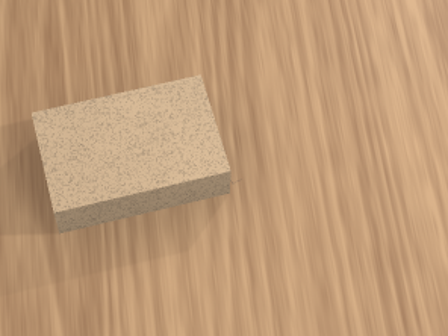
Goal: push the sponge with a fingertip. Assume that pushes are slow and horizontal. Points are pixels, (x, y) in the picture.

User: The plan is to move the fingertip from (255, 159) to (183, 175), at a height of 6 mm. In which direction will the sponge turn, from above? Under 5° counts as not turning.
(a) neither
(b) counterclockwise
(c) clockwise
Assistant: c

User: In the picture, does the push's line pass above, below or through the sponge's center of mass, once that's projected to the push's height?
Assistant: Below it

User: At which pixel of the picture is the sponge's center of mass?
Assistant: (131, 153)
